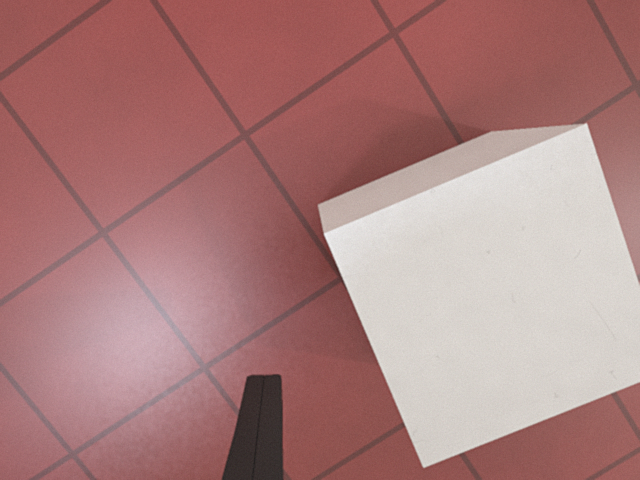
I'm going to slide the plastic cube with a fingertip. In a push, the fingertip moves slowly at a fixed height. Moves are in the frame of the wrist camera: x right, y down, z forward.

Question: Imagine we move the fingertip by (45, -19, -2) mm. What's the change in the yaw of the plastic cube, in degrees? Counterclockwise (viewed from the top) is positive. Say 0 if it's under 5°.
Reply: 0

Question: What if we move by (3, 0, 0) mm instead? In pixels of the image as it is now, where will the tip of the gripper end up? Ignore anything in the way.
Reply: (279, 384)

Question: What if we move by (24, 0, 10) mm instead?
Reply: (368, 373)
